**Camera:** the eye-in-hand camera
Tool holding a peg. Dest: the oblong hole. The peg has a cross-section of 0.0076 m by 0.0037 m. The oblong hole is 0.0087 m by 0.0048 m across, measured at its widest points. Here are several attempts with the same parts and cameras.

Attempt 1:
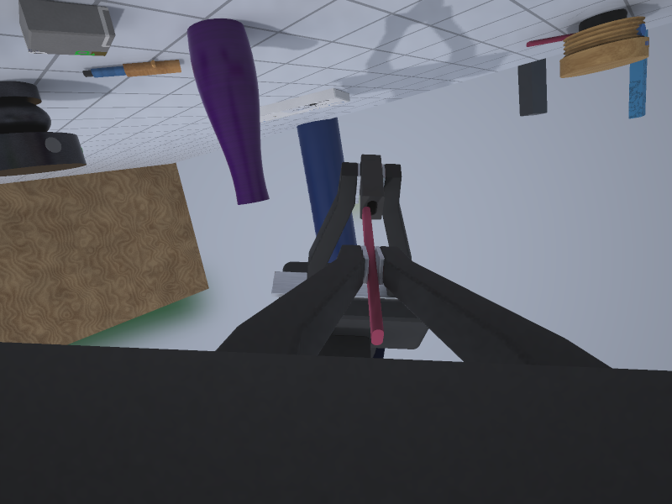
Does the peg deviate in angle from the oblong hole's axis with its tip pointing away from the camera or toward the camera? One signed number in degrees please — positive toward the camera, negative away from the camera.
-9
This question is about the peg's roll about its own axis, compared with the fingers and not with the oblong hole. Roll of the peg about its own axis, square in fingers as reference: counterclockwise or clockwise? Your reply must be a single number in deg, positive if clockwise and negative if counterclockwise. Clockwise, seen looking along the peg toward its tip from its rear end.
0
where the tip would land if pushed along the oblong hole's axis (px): x=366, y=211

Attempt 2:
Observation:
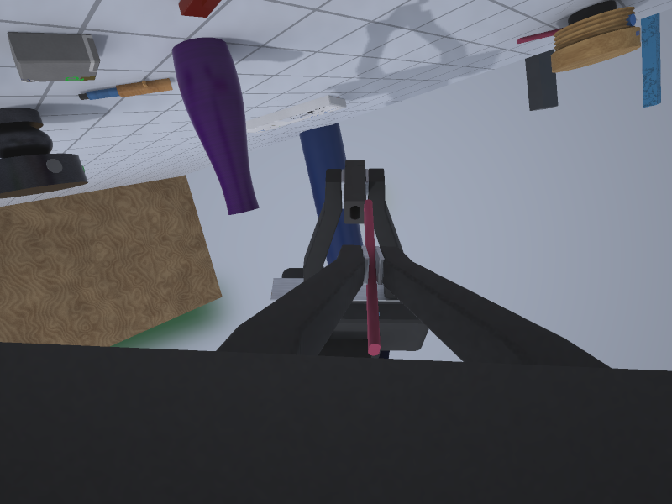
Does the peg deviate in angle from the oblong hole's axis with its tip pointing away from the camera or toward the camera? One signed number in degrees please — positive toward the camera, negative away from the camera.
-1
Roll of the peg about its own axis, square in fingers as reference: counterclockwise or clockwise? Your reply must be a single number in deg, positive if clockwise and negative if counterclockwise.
0
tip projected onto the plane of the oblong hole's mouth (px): x=367, y=202
